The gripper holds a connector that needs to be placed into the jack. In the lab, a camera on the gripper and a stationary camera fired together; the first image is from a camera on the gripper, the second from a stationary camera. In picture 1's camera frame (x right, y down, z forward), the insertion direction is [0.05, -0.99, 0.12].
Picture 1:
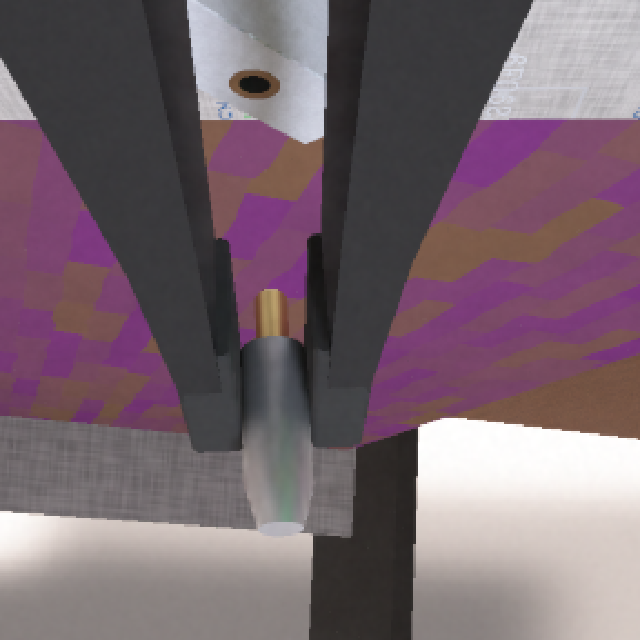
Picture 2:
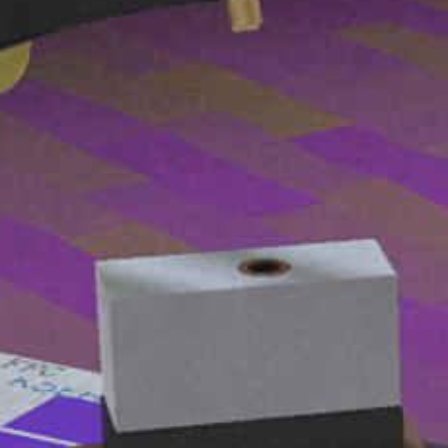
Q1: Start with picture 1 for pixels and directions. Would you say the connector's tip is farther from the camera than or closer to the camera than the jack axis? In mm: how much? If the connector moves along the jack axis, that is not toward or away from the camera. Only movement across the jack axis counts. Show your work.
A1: Picture 1: tip at [270, 294], jack at [254, 84]
Picture 2: tip at [247, 30], jack at [264, 267]
Let g be the gap along the axis, d the offset away from picture 1's camera, and s the offset to the right in picture 1
s ≈ 4.8 mm
In picture 1 it looks 31.8 mm out along the axis: 0.86 g + 0.51 d - 0.01 s = 31.8
In picture 2 it looks 40.7 mm out along the axis: 0.94 g - 0.22 d + 0.26 s = 40.7
Solving: g = 40.6 mm, d = -6.0 mm
So: closer, 6.0 mm
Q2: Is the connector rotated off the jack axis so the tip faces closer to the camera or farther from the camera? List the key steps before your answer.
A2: If it were straight, the connector would be seen about 71° from end-on
It's seen about 57° from end-on
Its tail end leans 71 - 57 = 14° closer to the camera, so its tip points farther from the camera
So: farther
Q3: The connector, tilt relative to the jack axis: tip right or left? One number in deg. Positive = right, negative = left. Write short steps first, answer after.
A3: Tip at [270, 294]
30 mm back along its center line: [277, 460]
If it were straight, that would be at [260, 472]
The difference has a component of 15.1 px right
At about 6.29 px/mm, that's 15.1 / 6.29 = 2.4 mm
Its tail end leans asin(2.4 / 30) = 5° that way, so its tip points left
So: -5
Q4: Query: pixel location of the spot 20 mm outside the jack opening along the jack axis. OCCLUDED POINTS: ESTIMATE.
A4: [248, 191]
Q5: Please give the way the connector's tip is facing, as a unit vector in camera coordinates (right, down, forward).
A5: [-0.04, -0.93, 0.37]
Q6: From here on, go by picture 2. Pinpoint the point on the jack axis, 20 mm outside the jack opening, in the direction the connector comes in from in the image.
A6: [259, 158]
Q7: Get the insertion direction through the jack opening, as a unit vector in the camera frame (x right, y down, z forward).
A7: [-0.03, 0.92, 0.39]
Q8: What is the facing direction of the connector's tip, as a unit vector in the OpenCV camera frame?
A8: [0.15, 0.97, 0.19]
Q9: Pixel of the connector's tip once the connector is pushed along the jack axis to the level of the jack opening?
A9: [256, 253]
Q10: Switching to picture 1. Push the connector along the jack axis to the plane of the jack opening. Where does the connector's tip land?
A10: [282, 67]
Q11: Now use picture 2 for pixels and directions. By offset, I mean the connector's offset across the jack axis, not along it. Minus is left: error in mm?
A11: -1.3 mm
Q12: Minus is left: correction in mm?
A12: 1.3 mm
